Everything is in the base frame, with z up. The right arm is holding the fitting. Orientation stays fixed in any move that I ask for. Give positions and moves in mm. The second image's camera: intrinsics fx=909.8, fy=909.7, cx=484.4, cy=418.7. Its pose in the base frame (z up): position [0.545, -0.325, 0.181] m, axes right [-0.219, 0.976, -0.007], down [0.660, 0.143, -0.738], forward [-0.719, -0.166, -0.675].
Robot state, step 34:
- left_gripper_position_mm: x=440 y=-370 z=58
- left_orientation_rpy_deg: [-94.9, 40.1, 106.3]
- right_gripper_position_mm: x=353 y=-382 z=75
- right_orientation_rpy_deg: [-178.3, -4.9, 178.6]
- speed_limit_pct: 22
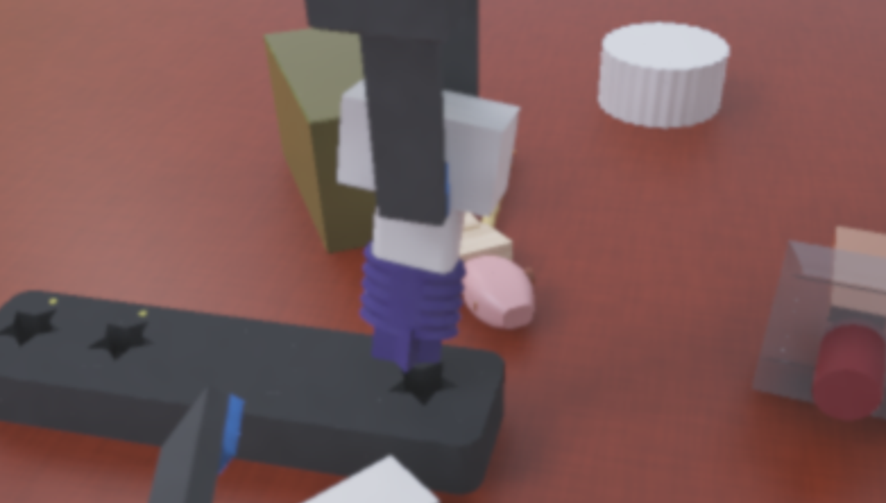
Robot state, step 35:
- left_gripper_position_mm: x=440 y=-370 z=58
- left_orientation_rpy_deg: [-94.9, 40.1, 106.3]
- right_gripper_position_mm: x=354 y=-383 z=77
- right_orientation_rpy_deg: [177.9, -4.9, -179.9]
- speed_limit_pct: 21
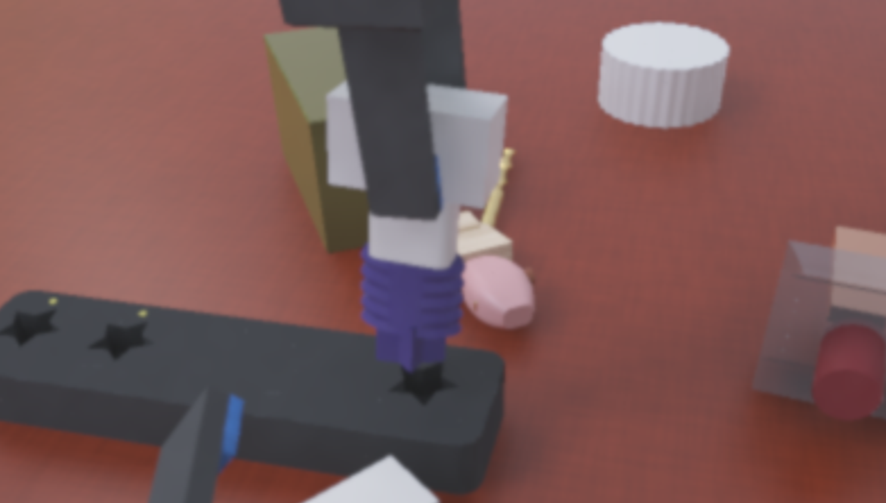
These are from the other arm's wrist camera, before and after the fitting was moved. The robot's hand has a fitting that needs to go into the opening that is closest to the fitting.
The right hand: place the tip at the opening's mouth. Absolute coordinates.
x=352 y=-381 z=66
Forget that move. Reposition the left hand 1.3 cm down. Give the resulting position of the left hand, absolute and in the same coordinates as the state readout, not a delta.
x=440 y=-370 z=45
